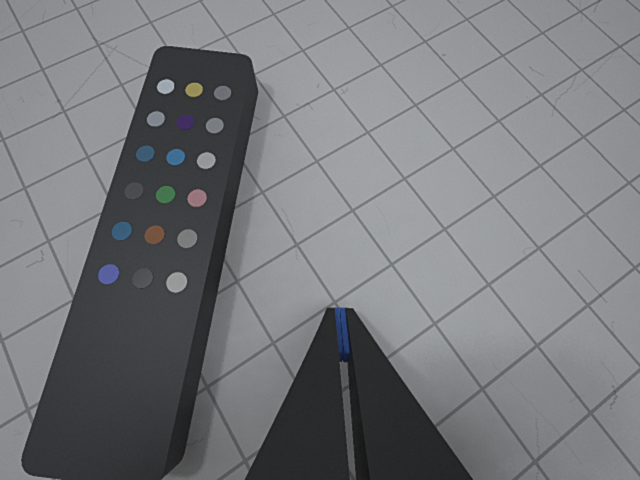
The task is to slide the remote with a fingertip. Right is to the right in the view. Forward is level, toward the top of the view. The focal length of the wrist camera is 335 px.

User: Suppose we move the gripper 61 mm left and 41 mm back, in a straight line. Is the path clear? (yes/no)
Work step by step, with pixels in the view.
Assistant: Path of the gripper's tip: (339, 311) to (160, 434)
Height above the table: 6 mm to 6 mm
After 53 mm, a finger hits the remote at (163, 471).
Answer: no

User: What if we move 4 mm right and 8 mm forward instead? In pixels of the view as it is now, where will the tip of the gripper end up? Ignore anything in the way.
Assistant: (349, 291)

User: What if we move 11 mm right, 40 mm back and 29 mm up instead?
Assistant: (392, 458)
